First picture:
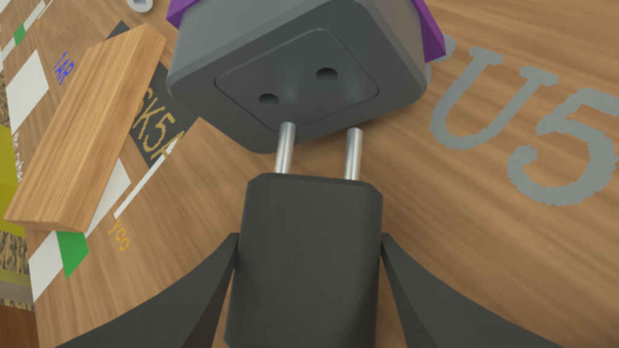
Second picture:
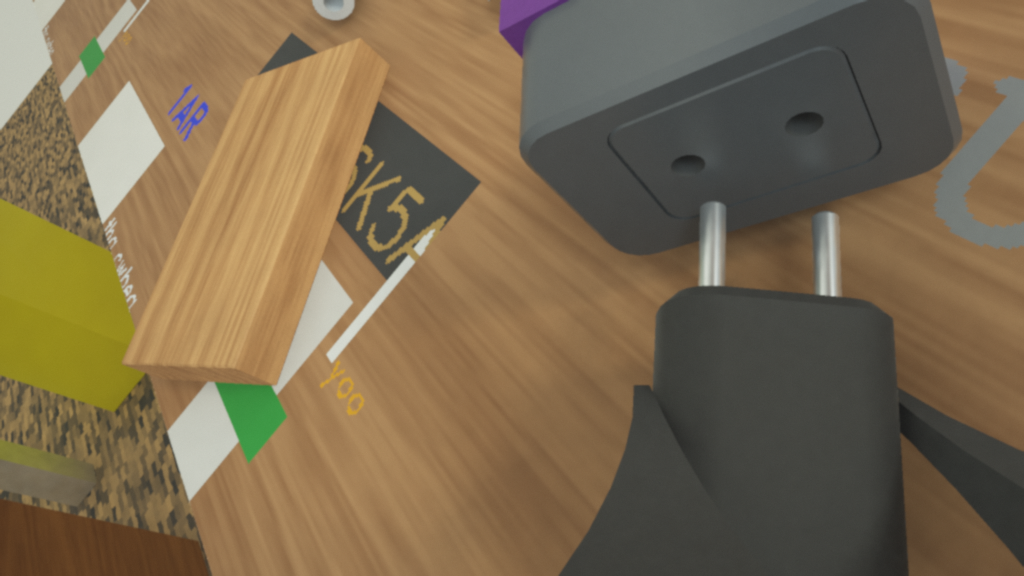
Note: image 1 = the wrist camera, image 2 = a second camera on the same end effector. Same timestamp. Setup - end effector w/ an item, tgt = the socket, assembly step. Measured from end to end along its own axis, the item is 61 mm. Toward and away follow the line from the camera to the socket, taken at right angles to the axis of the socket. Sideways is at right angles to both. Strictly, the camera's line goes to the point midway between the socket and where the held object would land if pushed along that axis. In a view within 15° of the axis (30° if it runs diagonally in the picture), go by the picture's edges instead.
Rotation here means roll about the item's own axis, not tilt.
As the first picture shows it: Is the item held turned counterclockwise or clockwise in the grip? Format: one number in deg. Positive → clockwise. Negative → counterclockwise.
-1

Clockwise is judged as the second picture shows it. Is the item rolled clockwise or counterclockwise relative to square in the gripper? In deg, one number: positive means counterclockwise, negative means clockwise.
1
